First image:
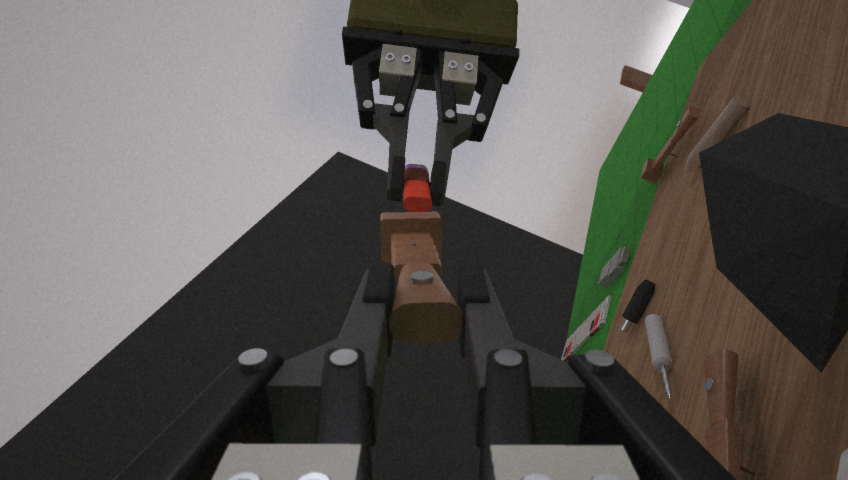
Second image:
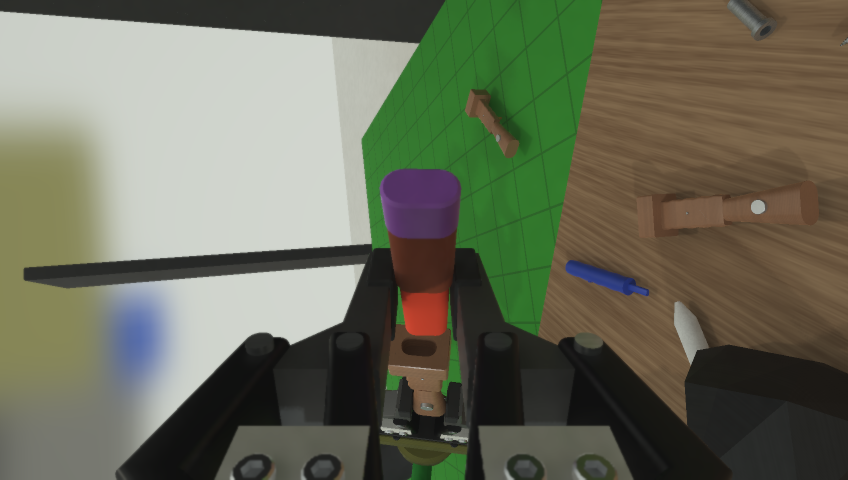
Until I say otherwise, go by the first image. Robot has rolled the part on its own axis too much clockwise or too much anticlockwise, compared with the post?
anticlockwise

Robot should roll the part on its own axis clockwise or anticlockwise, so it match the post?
clockwise

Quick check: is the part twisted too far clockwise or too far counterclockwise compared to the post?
counterclockwise

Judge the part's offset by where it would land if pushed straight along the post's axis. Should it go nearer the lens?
Yes

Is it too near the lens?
No

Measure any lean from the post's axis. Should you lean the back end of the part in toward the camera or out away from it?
away

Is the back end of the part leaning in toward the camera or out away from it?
toward

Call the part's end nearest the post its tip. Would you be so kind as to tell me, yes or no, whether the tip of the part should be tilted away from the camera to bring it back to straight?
No

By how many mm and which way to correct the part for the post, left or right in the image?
3.3 mm right

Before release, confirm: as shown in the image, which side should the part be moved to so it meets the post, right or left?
Right

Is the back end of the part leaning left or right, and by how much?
Right, 3°

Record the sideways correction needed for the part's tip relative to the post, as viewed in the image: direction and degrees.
Right, 3°
